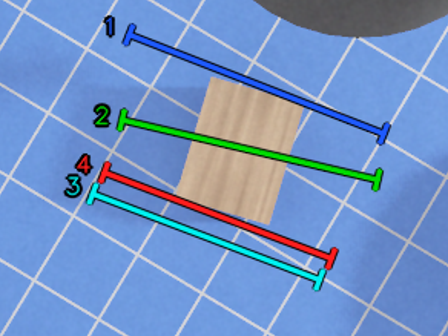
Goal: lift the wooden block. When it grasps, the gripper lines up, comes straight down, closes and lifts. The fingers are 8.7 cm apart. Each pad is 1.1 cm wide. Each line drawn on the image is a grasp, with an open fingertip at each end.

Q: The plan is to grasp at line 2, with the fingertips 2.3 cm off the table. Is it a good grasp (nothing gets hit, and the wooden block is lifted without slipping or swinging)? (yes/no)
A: yes
